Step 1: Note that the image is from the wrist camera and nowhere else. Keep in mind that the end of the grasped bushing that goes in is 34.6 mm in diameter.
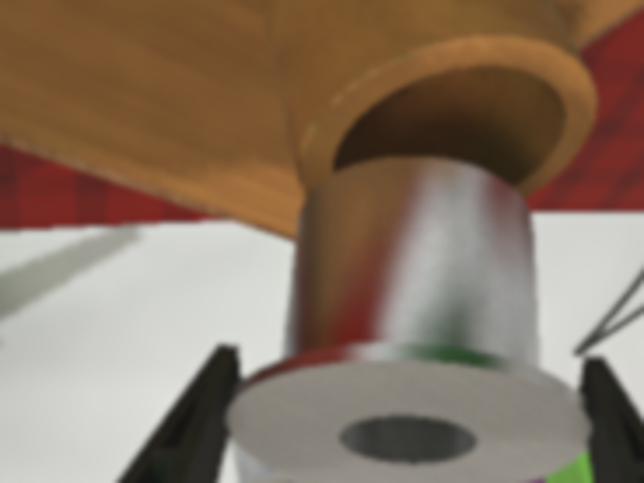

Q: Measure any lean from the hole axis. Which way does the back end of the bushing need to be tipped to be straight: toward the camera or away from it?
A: The back end needs to be tipped away from the camera.

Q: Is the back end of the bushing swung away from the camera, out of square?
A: No

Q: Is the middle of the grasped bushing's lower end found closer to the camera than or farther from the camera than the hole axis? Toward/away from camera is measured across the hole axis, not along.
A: farther
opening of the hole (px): (451, 149)
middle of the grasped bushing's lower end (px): (415, 232)
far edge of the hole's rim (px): (467, 209)
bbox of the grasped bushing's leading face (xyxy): [298, 156, 533, 293]
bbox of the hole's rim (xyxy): [333, 65, 565, 218]
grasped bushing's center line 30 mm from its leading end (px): (408, 424)
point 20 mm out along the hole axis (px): (492, 266)
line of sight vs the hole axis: 55°
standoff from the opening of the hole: 8 mm
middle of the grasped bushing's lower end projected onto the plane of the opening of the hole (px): (402, 191)
